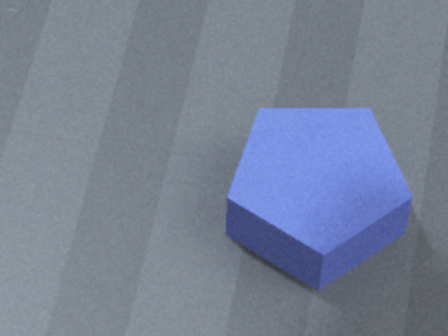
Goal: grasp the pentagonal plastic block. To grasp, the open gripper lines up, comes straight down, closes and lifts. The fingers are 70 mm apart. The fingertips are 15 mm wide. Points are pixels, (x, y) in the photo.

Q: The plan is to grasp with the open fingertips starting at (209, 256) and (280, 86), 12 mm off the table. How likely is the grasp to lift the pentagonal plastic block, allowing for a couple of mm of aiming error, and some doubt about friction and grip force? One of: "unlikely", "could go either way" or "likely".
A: likely
